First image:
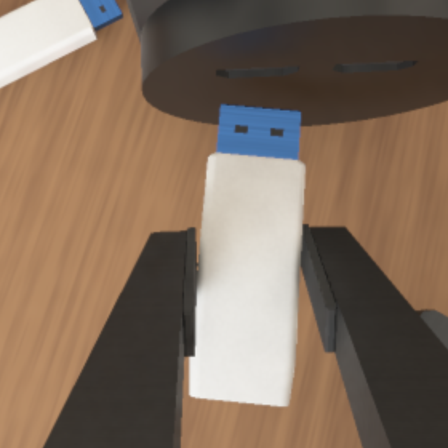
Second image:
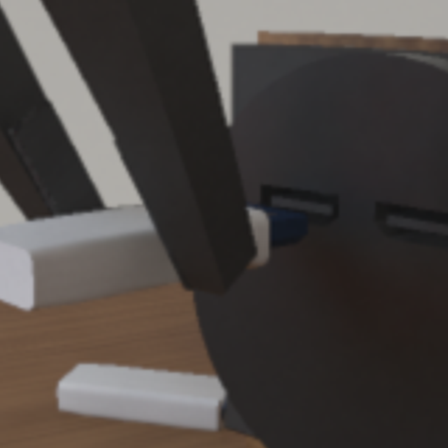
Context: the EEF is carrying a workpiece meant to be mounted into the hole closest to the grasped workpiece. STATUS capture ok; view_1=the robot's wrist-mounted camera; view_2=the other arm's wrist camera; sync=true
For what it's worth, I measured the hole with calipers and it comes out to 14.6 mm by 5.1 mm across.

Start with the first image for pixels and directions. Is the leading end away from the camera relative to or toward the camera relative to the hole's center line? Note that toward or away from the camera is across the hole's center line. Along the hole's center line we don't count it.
Away
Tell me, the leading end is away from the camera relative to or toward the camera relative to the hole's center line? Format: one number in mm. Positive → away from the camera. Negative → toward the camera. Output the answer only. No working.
1.8
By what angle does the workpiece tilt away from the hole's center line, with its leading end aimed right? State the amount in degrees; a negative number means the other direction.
8
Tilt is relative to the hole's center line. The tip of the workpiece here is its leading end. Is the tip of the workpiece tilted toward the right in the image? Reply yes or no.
yes
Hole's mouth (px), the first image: (257, 72)
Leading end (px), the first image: (259, 110)
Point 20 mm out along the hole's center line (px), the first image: (265, 185)
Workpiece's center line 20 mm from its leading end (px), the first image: (251, 224)
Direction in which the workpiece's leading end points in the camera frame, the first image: [0.09, -0.96, 0.27]
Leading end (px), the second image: (273, 223)
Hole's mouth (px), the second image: (298, 206)
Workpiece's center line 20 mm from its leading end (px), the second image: (170, 240)
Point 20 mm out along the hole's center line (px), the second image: (215, 223)
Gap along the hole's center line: 6.4 mm
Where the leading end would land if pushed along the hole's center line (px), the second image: (298, 217)
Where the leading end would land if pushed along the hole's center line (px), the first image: (257, 75)
